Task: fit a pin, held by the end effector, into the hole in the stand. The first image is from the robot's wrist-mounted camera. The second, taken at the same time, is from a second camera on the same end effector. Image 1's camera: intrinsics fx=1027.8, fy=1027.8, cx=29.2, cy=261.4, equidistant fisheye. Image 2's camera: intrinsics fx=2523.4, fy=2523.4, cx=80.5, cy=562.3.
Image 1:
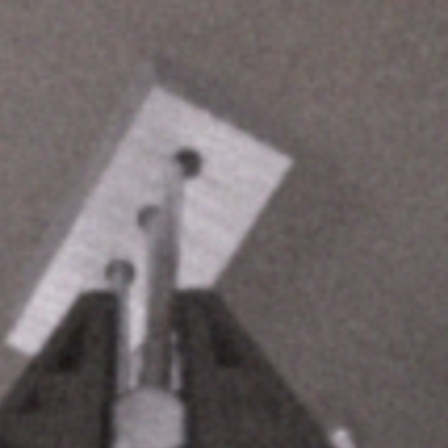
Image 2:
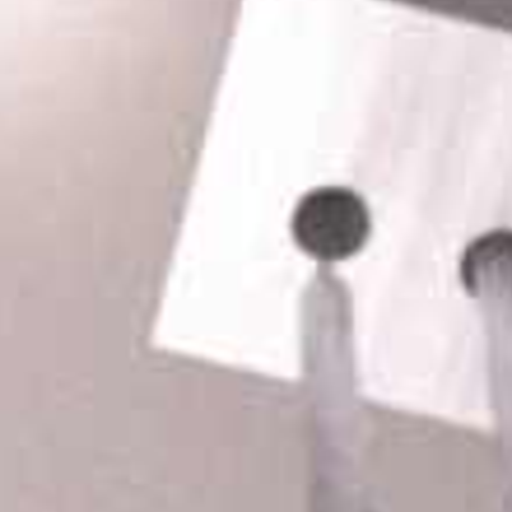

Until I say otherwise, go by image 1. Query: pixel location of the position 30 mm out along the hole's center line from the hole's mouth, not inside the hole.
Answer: (200, 254)
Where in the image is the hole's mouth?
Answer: (187, 163)
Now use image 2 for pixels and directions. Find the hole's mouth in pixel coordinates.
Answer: (330, 224)
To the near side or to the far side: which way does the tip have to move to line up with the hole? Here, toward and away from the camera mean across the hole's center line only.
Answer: near side
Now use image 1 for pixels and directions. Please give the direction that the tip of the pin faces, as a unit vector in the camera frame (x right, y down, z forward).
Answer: [0.16, -0.45, 0.88]
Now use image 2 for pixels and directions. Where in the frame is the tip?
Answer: (323, 265)
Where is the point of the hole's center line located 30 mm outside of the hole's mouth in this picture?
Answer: (325, 436)
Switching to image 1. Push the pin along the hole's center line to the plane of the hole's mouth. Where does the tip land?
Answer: (174, 158)
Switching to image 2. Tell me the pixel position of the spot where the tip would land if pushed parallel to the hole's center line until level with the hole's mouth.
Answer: (323, 258)
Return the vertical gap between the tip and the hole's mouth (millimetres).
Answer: 1.1 mm
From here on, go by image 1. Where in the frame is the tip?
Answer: (174, 160)
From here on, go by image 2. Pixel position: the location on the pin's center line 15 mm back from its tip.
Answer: (330, 381)
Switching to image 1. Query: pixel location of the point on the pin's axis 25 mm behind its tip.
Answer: (168, 237)
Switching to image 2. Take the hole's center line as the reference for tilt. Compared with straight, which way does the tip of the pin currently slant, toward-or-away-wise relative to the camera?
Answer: Toward the camera
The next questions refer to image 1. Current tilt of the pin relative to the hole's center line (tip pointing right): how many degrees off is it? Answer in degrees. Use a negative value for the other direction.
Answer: 4
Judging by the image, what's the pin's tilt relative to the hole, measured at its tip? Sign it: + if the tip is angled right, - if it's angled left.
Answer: 4°
